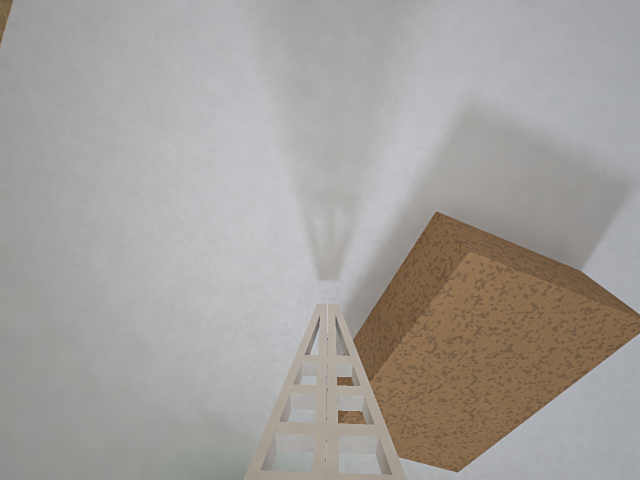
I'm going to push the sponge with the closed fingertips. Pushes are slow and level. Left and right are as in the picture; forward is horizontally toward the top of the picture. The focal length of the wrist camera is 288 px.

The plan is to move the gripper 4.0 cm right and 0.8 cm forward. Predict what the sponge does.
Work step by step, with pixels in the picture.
The push goes from [327, 308] to [428, 294].
In the picture, it goes mostly right.
The center of mass is at [448, 358]. Projected to the push's height, it's at [443, 347].
The push's line passes above the center of mass.
Pushing right, above the center of mass, turns it clockwise.
Answer: It slides, and turns clockwise by about 20° (seen from above).

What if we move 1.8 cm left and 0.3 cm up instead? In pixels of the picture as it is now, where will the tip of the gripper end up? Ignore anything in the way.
[284, 312]

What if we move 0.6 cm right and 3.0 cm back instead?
[340, 358]

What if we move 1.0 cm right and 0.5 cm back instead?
[351, 317]
